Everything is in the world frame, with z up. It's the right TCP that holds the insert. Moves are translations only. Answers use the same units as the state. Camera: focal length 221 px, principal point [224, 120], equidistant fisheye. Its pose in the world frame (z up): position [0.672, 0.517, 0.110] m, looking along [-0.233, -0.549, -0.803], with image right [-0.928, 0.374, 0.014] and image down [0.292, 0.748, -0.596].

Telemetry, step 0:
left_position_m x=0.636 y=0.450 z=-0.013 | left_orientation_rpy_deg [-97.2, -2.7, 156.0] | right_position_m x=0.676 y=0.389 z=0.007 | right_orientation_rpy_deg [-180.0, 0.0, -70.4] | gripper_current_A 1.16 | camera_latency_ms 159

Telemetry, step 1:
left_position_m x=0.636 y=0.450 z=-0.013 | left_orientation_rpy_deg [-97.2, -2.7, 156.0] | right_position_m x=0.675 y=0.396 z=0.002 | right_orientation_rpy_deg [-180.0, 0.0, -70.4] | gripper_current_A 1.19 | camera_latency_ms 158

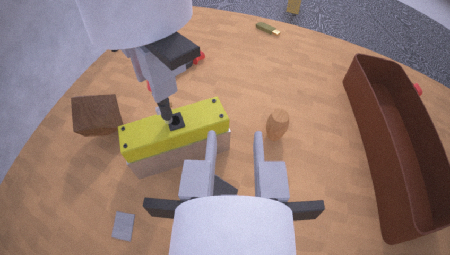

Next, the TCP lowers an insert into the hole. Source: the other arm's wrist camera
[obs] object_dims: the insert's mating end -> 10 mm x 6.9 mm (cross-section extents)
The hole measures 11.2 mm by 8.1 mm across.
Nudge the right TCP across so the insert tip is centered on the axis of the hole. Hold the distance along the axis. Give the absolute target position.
x=0.670 y=0.396 z=0.002
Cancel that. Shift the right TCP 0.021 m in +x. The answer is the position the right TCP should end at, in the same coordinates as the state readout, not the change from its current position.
x=0.696 y=0.396 z=0.002
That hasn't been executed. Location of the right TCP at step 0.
x=0.676 y=0.389 z=0.007
